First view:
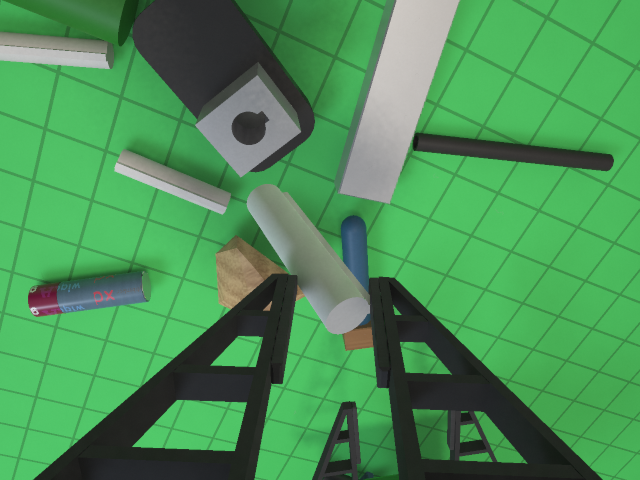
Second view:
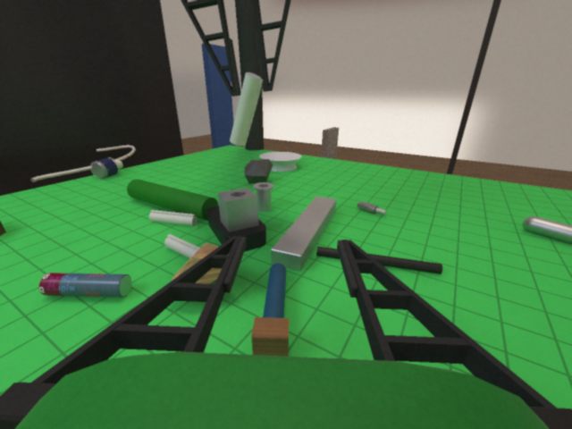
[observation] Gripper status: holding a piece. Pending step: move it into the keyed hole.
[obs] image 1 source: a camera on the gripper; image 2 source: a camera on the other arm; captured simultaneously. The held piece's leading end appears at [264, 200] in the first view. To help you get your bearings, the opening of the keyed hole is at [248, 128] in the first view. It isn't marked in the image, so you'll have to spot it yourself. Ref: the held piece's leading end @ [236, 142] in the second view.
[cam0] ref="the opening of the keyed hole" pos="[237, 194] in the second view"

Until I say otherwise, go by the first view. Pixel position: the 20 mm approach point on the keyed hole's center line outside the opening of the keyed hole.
[247, 146]
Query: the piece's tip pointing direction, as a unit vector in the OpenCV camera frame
[-0.44, -0.56, 0.70]
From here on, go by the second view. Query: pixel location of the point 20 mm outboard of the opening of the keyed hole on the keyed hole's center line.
[235, 170]
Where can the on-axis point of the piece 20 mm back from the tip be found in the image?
[243, 115]
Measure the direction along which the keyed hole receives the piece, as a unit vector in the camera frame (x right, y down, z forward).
[-0.01, 0.90, 0.43]
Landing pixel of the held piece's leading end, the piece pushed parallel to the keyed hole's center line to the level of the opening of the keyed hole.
[240, 197]
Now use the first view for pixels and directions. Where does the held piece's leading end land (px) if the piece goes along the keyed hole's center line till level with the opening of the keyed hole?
[263, 149]
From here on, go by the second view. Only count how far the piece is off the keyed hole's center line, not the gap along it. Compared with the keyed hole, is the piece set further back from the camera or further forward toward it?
Further forward
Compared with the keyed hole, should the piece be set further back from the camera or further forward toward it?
Further back
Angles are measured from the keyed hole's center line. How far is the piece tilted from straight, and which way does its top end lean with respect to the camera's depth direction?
16 degrees, top end toward the camera
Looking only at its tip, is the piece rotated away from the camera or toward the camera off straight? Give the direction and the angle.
Away from the camera, 16°
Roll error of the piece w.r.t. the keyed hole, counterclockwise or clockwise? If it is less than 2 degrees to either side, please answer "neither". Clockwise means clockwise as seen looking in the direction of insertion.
clockwise
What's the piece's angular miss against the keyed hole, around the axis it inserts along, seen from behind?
37 degrees clockwise
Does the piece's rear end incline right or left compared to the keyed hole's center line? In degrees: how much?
17 degrees right
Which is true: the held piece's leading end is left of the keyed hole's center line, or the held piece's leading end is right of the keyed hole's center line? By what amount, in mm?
2.2 mm right
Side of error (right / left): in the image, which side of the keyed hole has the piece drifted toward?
Right
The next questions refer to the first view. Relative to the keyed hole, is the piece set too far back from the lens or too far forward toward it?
Too far back from the lens, 7.0 mm.
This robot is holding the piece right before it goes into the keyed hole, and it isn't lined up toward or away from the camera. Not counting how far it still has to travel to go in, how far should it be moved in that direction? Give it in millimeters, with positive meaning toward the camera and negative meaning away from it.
+7.0 mm
